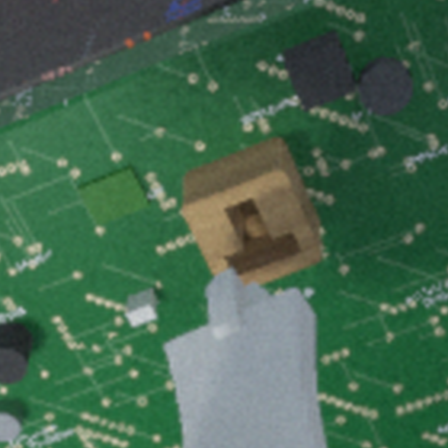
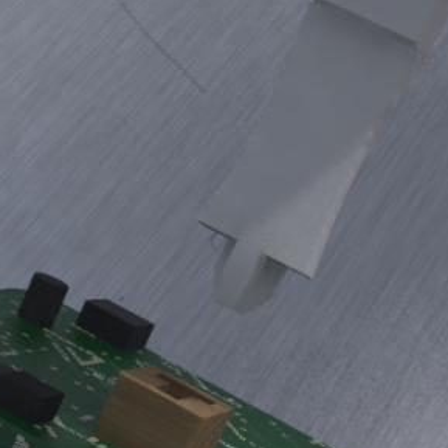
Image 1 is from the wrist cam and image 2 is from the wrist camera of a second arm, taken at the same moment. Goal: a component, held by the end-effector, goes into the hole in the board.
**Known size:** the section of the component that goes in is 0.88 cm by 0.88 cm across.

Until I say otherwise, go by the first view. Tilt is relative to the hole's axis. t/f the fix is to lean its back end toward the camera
true

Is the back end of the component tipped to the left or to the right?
right

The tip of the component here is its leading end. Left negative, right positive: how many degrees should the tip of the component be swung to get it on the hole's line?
5°

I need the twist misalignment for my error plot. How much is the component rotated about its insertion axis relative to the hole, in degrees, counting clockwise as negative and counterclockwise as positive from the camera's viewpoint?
4°

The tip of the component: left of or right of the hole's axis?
left
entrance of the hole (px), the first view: x=253, y=234
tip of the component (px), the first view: x=234, y=284
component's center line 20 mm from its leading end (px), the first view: x=248, y=403
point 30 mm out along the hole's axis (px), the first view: x=255, y=367
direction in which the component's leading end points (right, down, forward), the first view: [-0.12, -0.74, 0.66]
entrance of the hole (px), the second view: x=177, y=390
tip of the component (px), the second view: x=225, y=306
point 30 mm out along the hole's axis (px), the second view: x=269, y=191
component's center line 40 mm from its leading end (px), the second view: x=364, y=36
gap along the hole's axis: 14 mm
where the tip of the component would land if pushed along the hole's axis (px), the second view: x=183, y=397
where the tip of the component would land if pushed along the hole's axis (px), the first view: x=234, y=227

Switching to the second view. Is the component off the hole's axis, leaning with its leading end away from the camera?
no

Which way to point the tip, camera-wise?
Away from the camera.

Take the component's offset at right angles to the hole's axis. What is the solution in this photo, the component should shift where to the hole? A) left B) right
A
